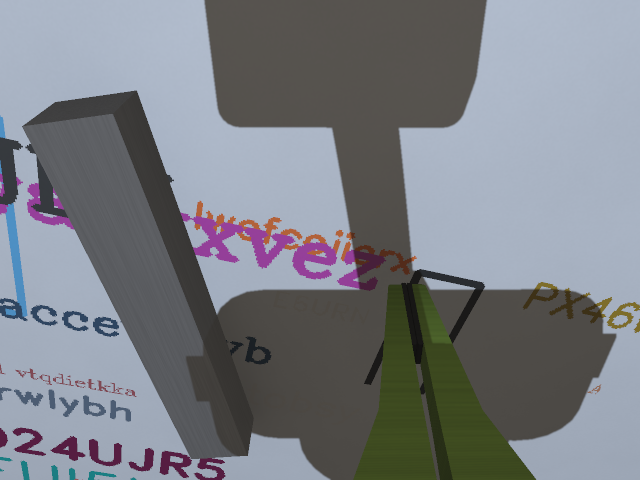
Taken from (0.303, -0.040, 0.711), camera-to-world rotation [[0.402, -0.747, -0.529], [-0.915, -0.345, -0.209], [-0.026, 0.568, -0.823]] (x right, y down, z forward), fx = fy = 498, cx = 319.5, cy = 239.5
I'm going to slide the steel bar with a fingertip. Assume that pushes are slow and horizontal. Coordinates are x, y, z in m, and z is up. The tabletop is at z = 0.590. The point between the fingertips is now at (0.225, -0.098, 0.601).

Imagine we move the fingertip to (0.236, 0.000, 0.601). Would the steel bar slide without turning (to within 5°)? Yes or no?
No
